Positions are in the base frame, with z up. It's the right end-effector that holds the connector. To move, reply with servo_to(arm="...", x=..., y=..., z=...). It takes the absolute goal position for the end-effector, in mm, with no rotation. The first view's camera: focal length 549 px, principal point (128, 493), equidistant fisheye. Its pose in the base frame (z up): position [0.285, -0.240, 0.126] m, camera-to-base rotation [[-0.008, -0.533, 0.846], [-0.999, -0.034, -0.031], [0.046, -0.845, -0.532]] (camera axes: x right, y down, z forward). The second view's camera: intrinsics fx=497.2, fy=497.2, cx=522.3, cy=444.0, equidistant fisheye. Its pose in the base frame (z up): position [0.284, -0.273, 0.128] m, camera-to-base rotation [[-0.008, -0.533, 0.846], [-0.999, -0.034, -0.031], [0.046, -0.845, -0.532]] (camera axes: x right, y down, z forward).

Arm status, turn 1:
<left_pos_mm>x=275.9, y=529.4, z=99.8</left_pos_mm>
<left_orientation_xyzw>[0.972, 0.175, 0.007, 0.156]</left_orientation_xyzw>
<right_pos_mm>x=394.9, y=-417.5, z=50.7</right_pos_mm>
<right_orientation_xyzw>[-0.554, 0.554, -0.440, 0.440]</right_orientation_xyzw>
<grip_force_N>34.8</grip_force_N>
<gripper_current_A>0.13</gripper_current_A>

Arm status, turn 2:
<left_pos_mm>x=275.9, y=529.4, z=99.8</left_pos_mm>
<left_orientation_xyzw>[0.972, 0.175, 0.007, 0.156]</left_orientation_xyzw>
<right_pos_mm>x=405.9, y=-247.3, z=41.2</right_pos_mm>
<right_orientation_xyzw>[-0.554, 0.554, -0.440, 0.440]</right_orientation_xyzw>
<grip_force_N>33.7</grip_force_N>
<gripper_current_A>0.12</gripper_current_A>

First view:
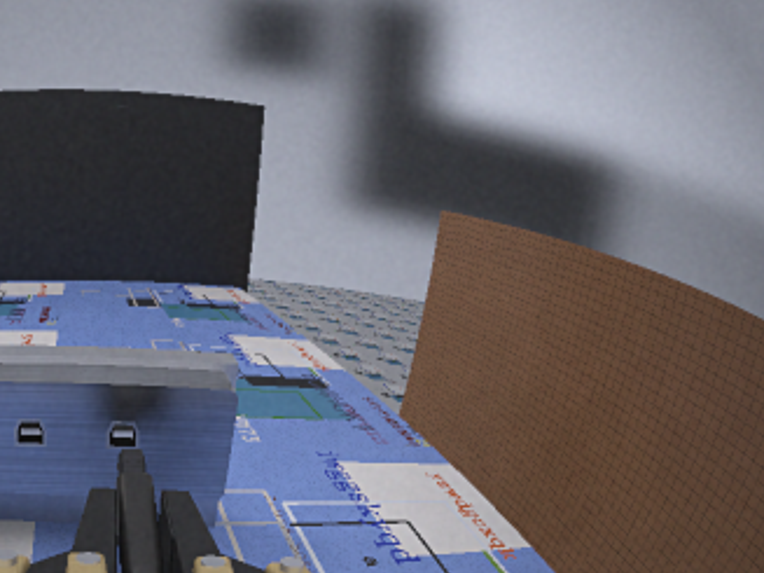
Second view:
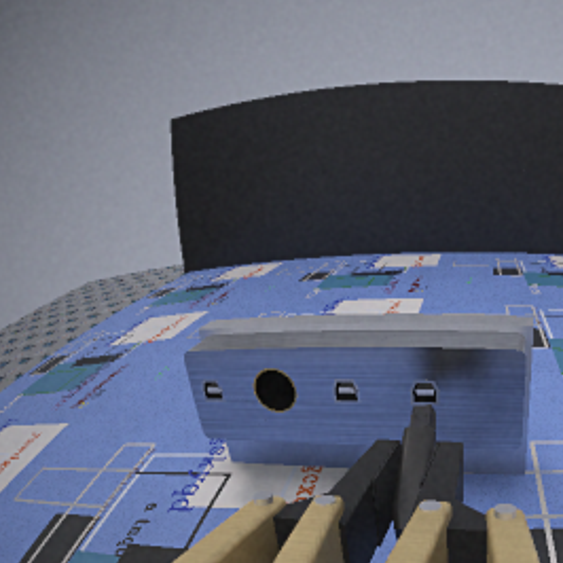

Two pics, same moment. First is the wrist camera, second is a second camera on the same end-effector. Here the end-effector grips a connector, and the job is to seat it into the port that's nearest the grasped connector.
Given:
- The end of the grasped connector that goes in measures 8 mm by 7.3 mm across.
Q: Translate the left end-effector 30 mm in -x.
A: servo_to(arm="left", x=245.9, y=529.4, z=99.8)
